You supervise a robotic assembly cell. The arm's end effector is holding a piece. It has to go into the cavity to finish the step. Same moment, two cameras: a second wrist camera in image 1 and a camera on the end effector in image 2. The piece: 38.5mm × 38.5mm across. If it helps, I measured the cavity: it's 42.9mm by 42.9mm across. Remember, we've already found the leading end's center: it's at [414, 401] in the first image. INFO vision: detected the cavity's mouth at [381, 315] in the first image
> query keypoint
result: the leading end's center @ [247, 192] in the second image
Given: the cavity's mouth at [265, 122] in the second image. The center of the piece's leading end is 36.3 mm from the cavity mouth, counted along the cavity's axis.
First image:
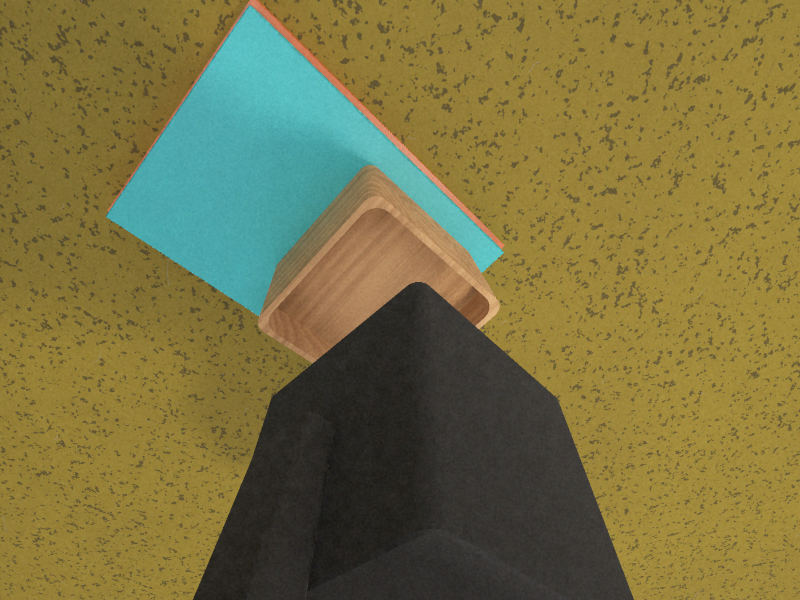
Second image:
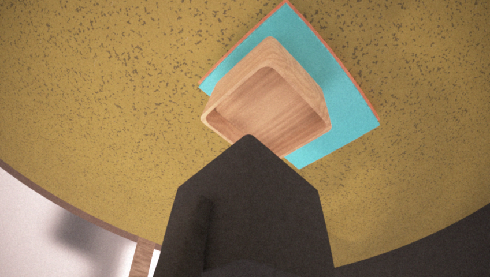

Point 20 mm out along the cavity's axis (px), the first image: [387, 362]
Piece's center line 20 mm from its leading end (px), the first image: [417, 505]
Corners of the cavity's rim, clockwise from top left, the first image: [375, 199], [496, 307], [385, 404], [261, 324]
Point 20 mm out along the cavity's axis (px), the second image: [262, 154]
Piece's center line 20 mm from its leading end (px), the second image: [246, 240]
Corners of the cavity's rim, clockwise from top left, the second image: [202, 119], [267, 62], [329, 127], [263, 165]
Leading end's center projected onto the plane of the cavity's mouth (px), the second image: [257, 127]
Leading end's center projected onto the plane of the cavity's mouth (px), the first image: [396, 303]
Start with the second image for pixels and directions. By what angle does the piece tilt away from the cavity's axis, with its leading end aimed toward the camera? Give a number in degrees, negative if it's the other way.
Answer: -6
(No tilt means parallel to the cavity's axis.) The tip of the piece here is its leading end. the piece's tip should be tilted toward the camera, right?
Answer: yes
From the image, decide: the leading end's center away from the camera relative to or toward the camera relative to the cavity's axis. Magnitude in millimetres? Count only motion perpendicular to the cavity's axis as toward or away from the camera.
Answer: 3.5 mm away
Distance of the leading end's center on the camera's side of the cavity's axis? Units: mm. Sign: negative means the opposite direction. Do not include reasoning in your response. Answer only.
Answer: -3.5
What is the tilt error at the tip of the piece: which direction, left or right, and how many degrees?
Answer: Left, 6°
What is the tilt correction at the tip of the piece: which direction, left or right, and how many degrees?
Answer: Right, 6°
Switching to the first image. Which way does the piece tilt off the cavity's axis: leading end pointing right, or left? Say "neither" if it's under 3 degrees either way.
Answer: Right
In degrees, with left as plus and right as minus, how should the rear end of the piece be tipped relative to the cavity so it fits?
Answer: -7°
